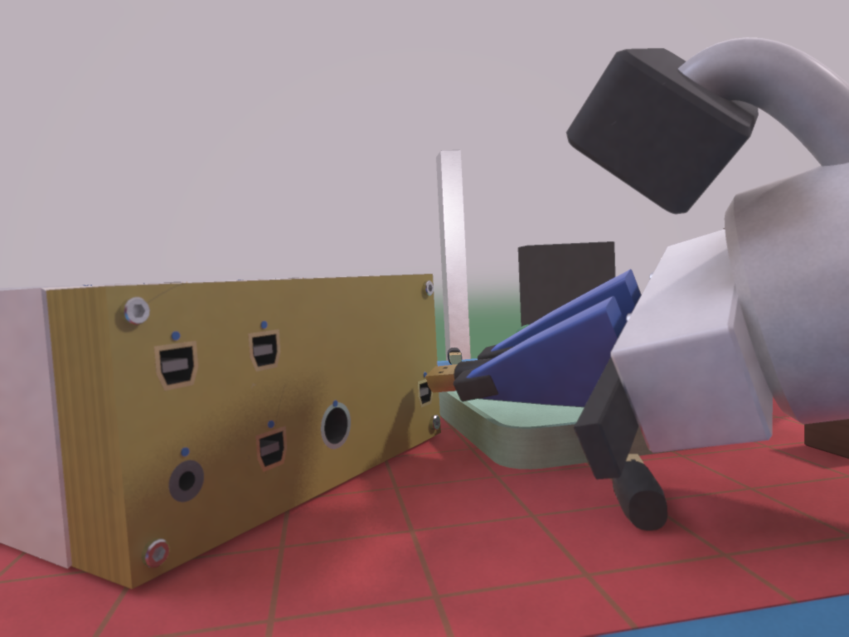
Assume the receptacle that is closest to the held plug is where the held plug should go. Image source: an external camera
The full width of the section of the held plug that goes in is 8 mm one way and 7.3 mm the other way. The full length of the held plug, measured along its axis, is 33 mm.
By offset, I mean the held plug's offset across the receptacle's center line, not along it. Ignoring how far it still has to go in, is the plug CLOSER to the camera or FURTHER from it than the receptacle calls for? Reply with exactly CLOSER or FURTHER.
CLOSER
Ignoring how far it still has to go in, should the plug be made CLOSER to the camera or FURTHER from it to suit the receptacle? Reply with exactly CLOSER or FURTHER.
FURTHER
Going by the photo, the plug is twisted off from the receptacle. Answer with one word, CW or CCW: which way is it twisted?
CCW
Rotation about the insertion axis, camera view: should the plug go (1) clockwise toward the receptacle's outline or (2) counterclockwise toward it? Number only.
1
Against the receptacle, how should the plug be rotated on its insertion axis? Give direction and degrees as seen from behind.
Clockwise 17°
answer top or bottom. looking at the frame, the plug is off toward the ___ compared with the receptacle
top
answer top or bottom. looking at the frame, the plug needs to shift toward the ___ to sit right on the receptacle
bottom
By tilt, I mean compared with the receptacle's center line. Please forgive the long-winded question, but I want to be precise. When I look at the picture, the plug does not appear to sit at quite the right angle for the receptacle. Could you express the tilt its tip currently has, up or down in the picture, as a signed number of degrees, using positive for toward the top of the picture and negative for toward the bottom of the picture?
-6°
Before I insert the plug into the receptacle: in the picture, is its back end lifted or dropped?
Lifted
